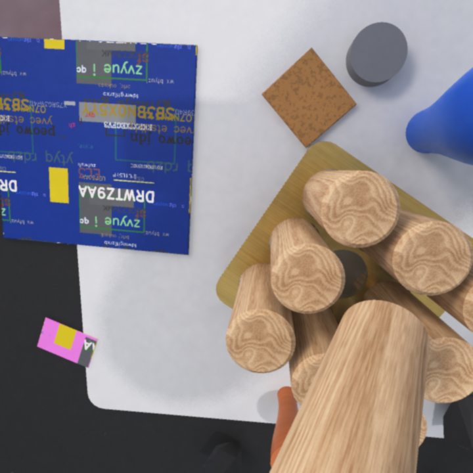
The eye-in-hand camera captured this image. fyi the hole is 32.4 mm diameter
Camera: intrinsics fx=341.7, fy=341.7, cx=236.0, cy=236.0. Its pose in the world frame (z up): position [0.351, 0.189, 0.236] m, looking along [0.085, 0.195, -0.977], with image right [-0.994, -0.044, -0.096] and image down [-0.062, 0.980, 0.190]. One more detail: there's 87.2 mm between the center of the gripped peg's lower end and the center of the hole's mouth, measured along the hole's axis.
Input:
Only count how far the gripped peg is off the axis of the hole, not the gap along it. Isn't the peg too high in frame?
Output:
Yes
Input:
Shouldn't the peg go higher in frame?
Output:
No
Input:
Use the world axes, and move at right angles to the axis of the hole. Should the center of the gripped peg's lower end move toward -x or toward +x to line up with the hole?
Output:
-x
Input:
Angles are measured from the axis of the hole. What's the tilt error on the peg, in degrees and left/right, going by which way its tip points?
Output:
25° right
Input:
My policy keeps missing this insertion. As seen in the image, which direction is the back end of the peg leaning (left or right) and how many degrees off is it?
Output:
Left, 25 degrees
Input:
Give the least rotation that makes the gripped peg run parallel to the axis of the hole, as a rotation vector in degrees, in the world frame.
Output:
[14, -25, 0]
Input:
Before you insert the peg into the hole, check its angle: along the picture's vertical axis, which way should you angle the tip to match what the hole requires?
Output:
Down
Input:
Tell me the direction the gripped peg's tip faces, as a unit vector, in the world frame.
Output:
[-0.41, -0.24, -0.88]
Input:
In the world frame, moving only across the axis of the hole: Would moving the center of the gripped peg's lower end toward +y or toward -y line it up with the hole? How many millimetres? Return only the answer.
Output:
+y, 3.9 mm
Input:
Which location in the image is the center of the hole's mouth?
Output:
(341, 274)
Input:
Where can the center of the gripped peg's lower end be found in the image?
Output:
(383, 332)
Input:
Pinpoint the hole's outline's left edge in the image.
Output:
(315, 273)
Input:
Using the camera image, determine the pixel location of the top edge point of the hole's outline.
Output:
(343, 249)
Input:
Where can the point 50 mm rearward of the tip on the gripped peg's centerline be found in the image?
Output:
(351, 444)
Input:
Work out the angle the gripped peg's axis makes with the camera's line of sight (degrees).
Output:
38 degrees
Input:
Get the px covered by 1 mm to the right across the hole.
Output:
1.6
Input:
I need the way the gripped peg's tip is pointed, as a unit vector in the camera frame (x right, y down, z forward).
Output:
[0.51, -0.38, 0.78]
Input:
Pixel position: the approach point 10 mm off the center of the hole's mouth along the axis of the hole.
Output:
(344, 279)
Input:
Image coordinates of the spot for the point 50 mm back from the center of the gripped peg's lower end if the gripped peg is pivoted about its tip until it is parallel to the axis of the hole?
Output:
(451, 430)
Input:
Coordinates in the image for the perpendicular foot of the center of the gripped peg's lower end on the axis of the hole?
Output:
(388, 342)
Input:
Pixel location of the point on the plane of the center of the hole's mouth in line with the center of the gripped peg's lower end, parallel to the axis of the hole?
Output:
(338, 268)
